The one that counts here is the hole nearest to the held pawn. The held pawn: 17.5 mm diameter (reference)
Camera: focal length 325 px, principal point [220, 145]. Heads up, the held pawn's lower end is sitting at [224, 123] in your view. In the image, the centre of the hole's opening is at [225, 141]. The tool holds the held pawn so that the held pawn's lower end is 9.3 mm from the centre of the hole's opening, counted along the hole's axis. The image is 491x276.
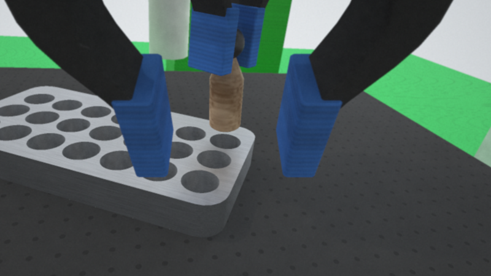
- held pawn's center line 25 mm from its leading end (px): [226, 83]
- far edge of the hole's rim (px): [226, 134]
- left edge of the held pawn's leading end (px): [210, 122]
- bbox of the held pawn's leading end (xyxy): [210, 116, 239, 132]
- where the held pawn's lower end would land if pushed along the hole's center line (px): [223, 138]
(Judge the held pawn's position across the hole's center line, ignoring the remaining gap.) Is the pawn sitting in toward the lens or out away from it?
out
